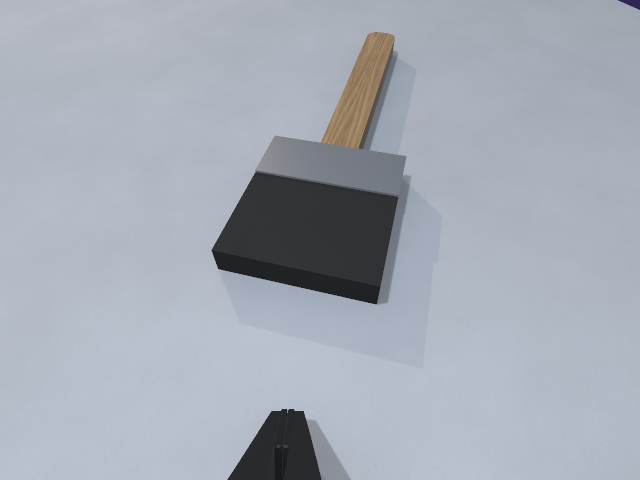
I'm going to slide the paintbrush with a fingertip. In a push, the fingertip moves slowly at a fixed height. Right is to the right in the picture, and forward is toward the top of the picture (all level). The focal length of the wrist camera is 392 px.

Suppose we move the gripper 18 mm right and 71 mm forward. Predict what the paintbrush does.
It slides along with almost no turn.

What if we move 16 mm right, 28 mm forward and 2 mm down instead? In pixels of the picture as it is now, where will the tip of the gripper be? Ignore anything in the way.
(341, 340)
